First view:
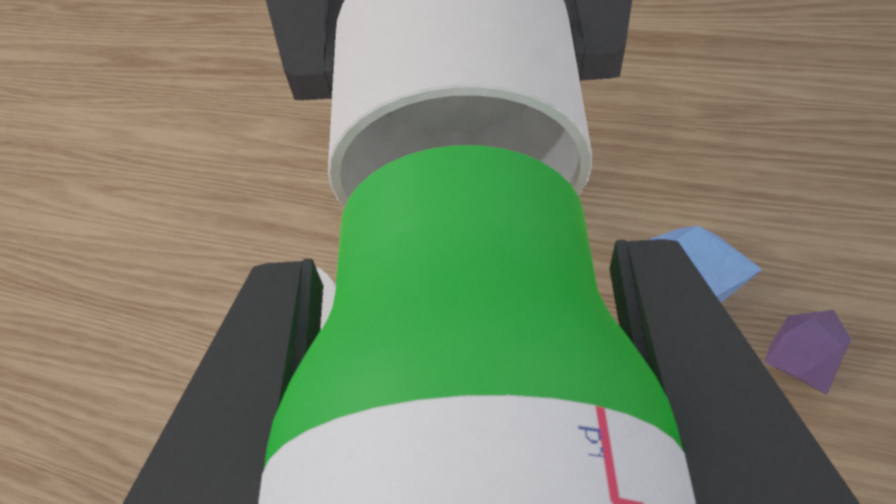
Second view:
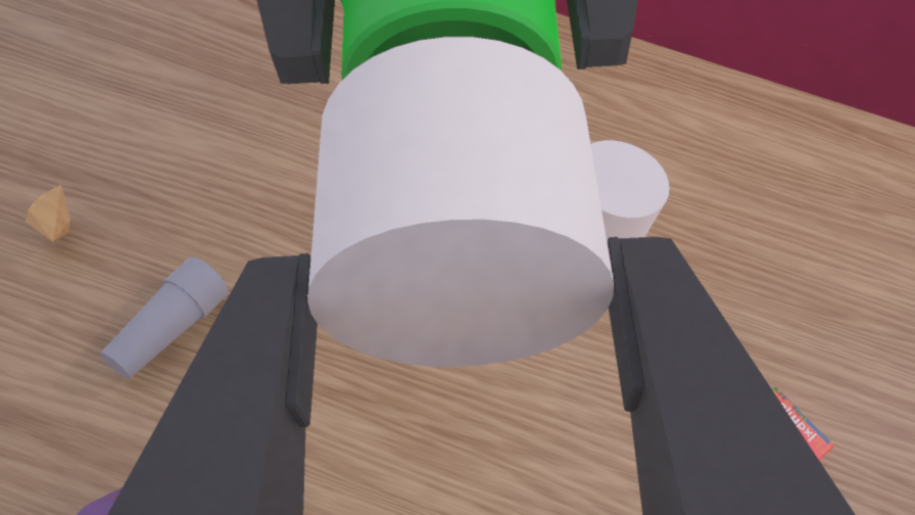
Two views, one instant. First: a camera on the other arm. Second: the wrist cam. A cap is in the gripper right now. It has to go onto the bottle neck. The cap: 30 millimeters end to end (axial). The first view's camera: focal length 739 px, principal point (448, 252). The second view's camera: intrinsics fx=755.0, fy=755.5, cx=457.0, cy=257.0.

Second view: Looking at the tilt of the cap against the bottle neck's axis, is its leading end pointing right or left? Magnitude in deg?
0°
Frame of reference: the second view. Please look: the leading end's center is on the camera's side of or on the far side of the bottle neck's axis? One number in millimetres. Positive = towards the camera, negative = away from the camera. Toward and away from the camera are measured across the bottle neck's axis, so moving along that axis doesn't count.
0.0
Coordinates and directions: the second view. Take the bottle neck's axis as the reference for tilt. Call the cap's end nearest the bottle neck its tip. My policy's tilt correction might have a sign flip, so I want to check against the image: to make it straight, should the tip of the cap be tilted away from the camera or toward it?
The tip should be tilted toward the camera.
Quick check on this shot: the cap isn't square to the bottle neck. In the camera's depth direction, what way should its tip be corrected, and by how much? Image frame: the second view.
Toward the camera, 7°
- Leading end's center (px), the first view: (460, 178)
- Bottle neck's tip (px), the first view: (462, 229)
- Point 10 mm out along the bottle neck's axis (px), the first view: (460, 179)
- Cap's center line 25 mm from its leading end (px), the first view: (453, 62)
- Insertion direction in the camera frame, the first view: [0.02, 0.79, -0.61]
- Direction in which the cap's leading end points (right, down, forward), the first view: [0.04, 0.86, -0.52]
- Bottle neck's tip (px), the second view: (452, 84)
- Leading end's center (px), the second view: (453, 137)
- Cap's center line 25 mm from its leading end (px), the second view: (459, 274)
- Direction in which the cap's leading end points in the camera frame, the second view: [-0.04, -0.85, 0.53]
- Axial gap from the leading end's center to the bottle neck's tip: 10.3 mm
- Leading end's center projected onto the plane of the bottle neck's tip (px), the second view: (451, 84)
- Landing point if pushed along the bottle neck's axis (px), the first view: (462, 229)
